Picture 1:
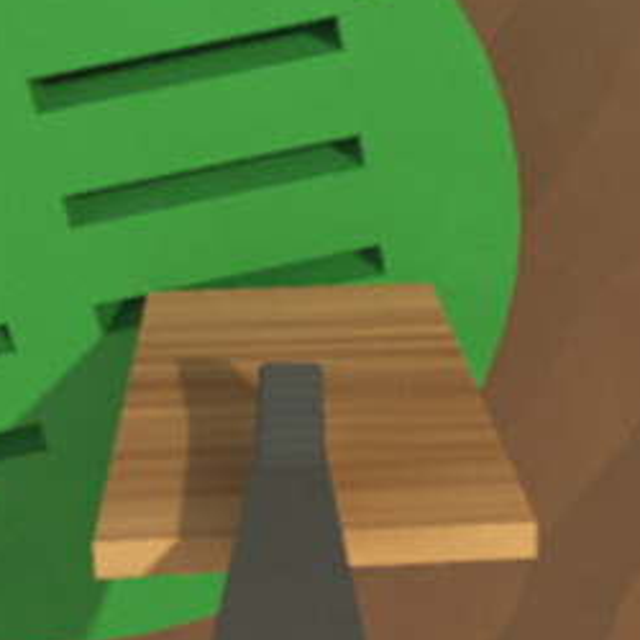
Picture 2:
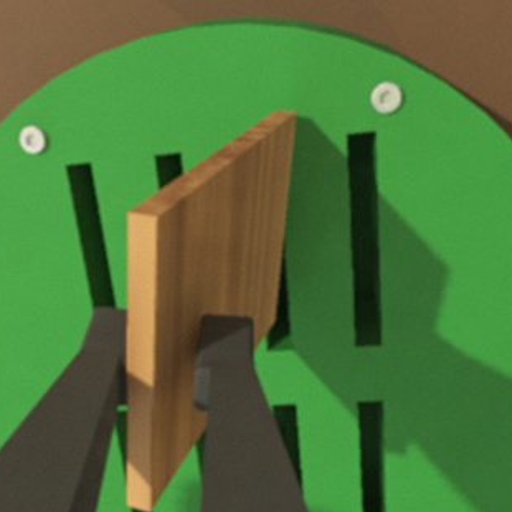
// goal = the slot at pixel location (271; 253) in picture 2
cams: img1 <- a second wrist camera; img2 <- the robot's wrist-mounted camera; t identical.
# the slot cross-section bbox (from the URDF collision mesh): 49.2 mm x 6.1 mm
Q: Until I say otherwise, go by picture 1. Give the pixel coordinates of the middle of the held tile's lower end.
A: [290, 299]

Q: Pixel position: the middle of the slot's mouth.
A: [240, 290]

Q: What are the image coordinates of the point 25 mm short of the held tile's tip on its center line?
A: [296, 359]

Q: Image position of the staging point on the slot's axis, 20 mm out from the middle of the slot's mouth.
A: [245, 359]

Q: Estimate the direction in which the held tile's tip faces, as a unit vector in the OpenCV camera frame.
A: [-0.06, -0.18, 0.98]

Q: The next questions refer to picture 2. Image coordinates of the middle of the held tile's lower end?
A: [275, 221]

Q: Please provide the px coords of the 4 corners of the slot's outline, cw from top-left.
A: [247, 145], [276, 142], [292, 350], [267, 351]

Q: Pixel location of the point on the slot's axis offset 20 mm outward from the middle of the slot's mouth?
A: [265, 283]

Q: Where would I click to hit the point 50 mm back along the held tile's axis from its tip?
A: [200, 308]

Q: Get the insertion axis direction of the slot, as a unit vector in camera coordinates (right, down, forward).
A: [0.18, -0.44, 0.88]

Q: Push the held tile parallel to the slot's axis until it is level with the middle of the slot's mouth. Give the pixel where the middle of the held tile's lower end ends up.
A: [276, 218]

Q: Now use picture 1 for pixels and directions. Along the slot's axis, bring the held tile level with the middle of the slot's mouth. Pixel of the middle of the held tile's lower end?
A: [289, 289]

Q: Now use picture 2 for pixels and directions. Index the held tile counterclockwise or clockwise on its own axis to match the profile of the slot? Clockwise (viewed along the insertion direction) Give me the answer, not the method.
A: counterclockwise

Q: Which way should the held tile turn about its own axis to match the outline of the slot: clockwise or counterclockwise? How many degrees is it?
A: counterclockwise, 10°

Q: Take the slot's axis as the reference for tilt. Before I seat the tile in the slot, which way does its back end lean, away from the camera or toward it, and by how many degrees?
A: Away from the camera, by 3 degrees.

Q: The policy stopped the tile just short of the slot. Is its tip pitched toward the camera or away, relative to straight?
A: Its tip is pitched toward the camera.

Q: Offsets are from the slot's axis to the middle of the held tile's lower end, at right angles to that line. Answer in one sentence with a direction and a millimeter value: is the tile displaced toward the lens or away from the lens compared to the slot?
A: It is displaced 8.2 mm toward the lens.
